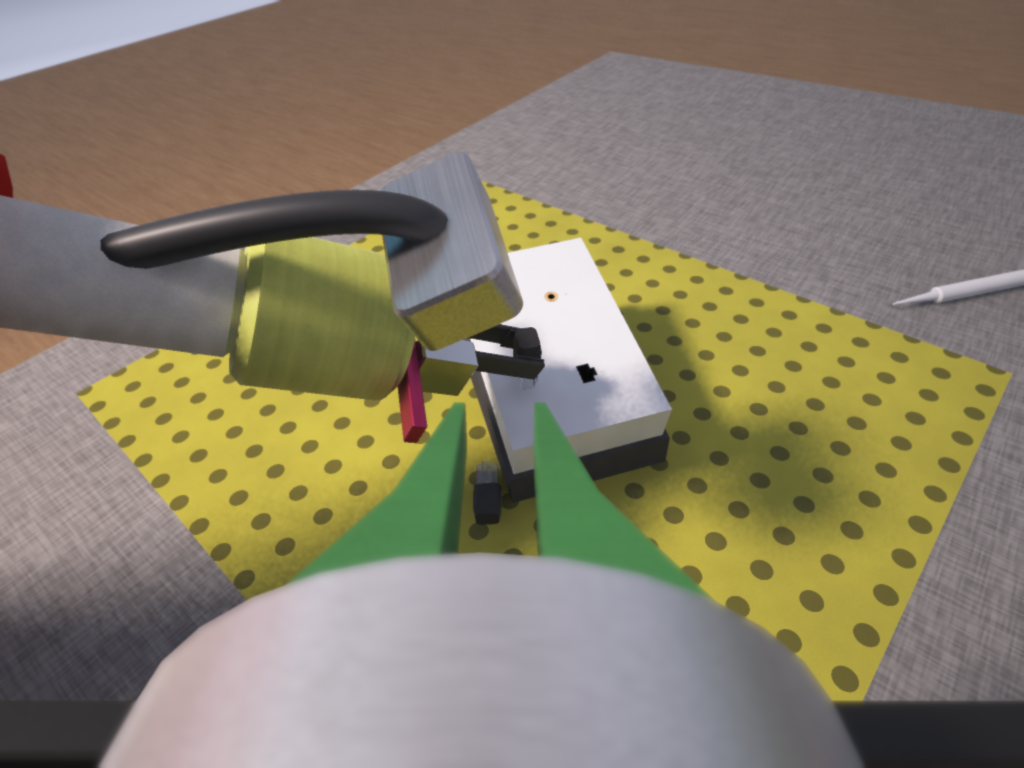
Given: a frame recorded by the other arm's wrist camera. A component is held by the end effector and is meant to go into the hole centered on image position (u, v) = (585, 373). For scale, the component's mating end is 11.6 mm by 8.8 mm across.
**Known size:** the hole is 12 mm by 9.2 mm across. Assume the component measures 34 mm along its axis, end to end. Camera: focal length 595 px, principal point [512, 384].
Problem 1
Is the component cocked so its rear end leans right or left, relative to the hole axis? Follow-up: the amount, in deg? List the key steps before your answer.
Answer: Tip at [525, 380]
30 mm back along its center line: [527, 342]
If it were straight, that would be at [525, 342]
The difference has a component of 1.8 px right
At about 2.12 px/mm, that's 1.8 / 2.12 = 0.8 mm
Its rear end leans asin(0.8 / 30) = 2° that way, so its tip points left
Answer: right, 2°
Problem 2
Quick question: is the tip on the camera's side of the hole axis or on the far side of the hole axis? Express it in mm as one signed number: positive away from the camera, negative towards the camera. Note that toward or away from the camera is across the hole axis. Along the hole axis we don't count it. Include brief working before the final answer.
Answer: Tip at [525, 380], hole at [585, 373]
Gap along the axis ≈ 5.7 mm
Pushed straight in, it lands at [525, 386]
Its miss has a component of 17.3 px towards the camera
Scale that way ≈ 1.54 px/mm
Offset = 17.3 / 1.54 = 11.2 mm
Answer: -11.2
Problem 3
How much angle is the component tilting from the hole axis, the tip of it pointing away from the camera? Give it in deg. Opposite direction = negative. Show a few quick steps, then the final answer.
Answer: If it were straight, the component would be seen about 36° from end-on
It's seen about 36° from end-on
Its rear end leans 36 - 36 = 0°
Answer: 0
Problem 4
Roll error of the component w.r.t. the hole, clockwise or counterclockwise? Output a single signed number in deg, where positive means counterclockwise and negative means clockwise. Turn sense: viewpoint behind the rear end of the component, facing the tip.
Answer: -4
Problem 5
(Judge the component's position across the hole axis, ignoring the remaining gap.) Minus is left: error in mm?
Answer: -30.8 mm
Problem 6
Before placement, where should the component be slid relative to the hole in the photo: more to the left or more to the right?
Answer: It should be slid more to the right.
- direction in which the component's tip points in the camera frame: [-0.01, 0.58, 0.81]
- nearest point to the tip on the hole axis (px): [586, 366]
